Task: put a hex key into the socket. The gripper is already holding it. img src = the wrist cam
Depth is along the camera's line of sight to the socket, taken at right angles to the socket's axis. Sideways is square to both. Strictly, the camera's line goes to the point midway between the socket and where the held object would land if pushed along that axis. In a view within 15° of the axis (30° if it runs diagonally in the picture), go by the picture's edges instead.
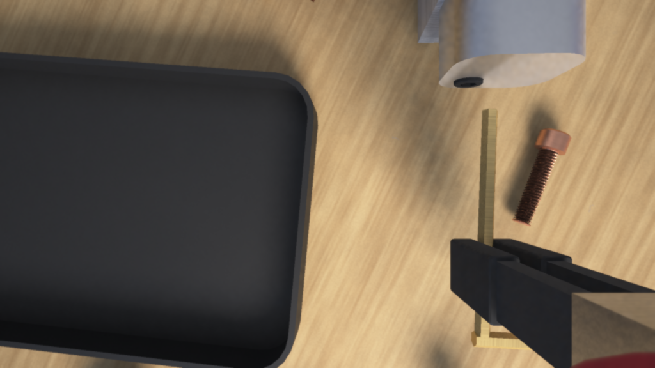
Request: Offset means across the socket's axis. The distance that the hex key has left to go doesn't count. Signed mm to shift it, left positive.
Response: 7 mm

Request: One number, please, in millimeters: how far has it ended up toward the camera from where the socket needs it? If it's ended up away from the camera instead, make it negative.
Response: -5 mm

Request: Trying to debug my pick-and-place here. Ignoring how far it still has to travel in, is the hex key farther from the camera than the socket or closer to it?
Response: Farther

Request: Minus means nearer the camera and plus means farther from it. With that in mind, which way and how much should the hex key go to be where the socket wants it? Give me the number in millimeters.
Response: -5 mm

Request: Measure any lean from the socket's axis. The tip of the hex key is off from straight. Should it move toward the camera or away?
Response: toward

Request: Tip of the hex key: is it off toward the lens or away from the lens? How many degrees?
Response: Away from the lens, 4°

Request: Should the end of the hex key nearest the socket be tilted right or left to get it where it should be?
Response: left

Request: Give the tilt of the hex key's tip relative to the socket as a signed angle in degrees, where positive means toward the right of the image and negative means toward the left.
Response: +2°

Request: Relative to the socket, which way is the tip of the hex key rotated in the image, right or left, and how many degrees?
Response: Right, 2 degrees
